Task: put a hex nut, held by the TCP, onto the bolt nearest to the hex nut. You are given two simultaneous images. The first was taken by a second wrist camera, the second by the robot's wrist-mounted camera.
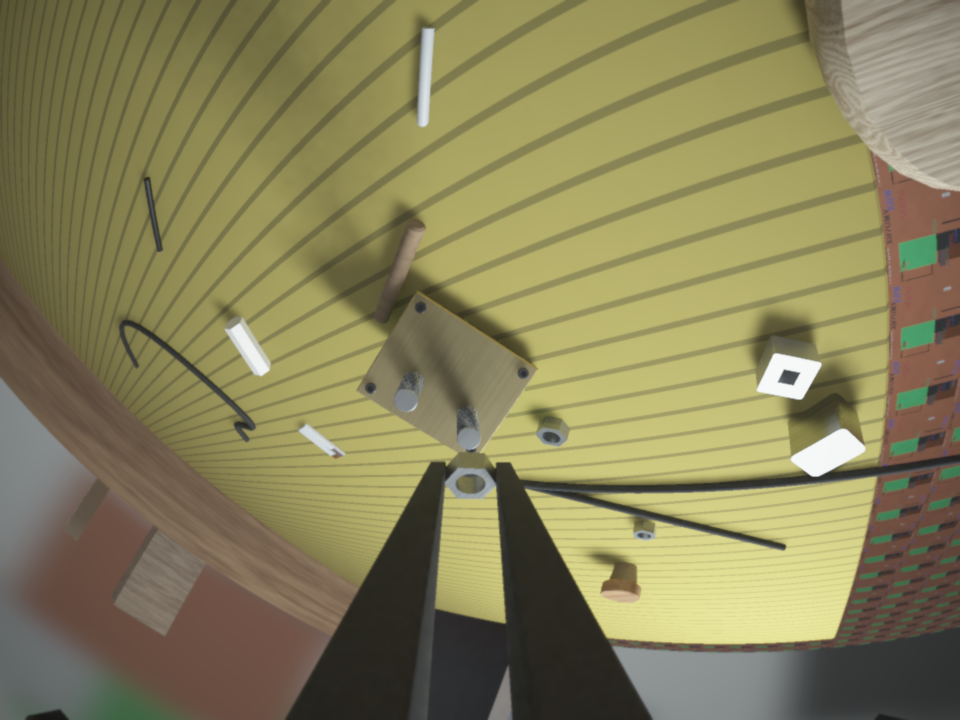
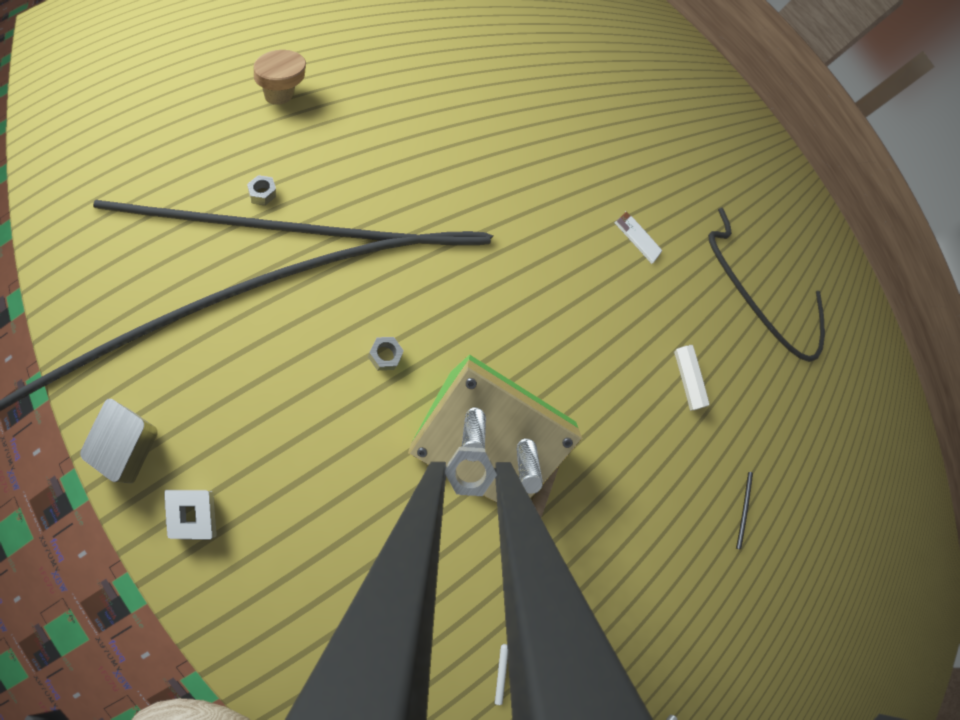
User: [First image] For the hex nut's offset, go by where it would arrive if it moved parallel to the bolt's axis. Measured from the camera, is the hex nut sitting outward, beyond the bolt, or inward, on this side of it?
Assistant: Outward
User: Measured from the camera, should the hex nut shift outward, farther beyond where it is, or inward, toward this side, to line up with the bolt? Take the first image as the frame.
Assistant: Inward
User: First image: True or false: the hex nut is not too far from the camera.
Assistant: False
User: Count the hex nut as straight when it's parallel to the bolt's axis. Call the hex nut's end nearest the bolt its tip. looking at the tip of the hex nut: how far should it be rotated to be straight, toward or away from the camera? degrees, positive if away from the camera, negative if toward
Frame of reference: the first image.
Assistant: +21°
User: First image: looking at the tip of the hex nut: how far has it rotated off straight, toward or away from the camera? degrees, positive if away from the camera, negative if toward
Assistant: -21°
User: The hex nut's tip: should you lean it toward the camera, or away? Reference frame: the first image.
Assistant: away
